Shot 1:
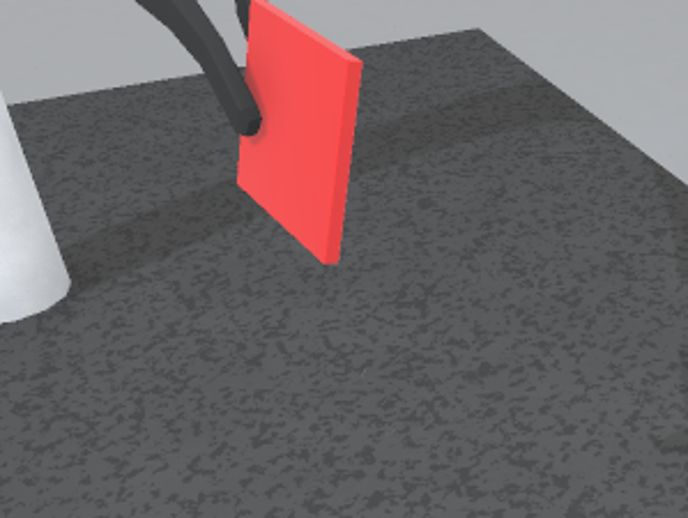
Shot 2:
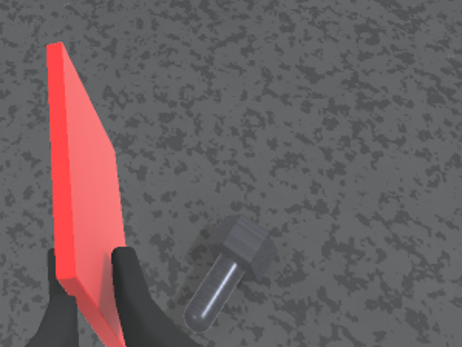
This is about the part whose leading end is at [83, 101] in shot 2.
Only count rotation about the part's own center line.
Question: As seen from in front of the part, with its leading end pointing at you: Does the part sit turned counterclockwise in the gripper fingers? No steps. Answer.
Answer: no
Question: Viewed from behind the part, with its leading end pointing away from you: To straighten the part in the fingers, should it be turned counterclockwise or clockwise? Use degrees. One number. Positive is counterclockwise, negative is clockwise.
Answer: -17
